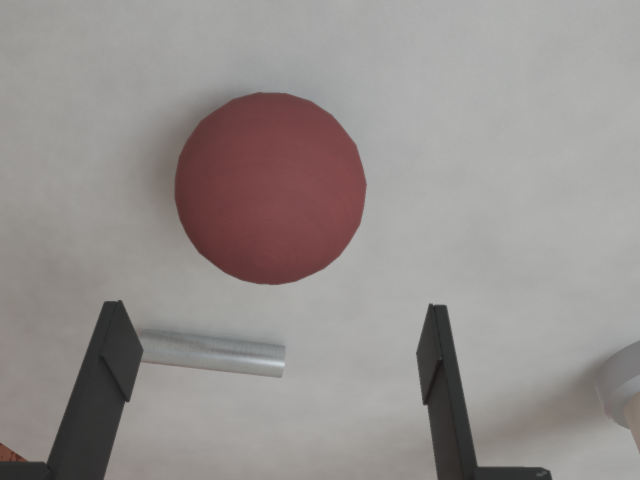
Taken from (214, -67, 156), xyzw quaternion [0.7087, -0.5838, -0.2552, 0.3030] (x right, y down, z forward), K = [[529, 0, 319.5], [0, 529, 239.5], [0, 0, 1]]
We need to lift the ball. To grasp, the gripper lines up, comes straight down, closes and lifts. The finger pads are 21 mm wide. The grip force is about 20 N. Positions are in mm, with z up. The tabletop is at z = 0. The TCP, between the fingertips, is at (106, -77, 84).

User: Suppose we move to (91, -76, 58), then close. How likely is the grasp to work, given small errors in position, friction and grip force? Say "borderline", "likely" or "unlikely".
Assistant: unlikely

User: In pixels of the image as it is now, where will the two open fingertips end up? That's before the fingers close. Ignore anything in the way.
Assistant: (155, 281) and (392, 283)

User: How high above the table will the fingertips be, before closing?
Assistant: 58 mm

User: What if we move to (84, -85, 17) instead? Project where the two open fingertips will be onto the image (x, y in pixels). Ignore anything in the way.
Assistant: (207, 206) and (401, 208)

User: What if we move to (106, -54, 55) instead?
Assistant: (74, 230) and (330, 233)

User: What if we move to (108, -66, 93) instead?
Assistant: (73, 350) and (384, 353)

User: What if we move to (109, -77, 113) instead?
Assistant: (95, 441) and (445, 445)
